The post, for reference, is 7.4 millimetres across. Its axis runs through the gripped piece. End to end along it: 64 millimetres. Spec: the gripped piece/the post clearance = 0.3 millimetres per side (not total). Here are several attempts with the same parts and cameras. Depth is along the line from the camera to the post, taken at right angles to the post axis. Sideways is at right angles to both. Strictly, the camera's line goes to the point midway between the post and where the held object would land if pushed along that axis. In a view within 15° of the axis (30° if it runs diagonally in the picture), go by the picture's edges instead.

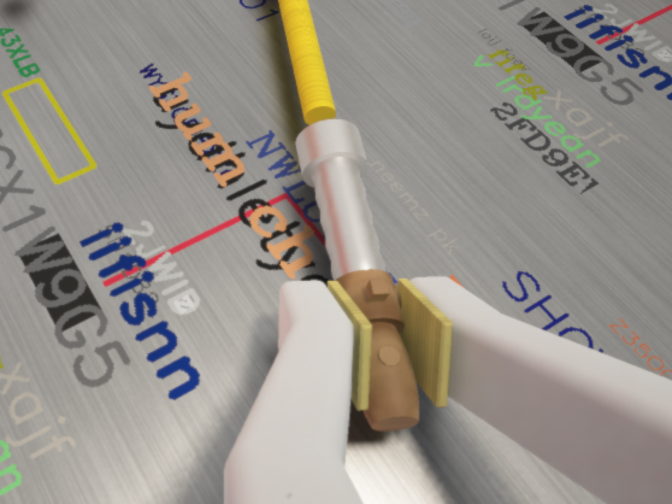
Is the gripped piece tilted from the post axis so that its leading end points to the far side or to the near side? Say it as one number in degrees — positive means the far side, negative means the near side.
0
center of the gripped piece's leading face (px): (327, 138)
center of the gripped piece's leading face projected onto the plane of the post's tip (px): (321, 112)

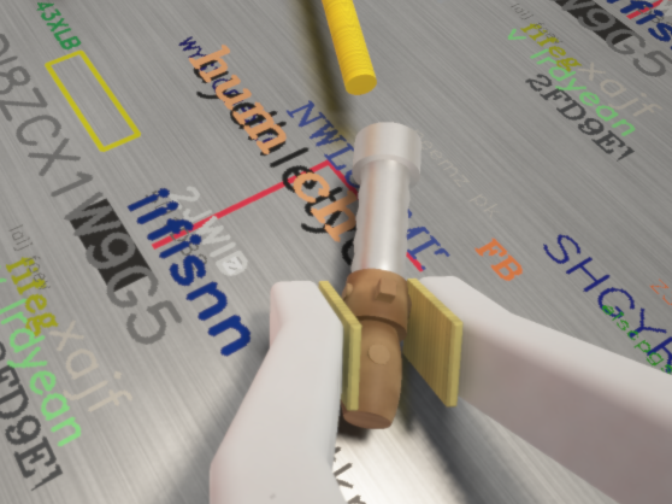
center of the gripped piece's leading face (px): (387, 141)
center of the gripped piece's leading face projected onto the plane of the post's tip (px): (371, 86)
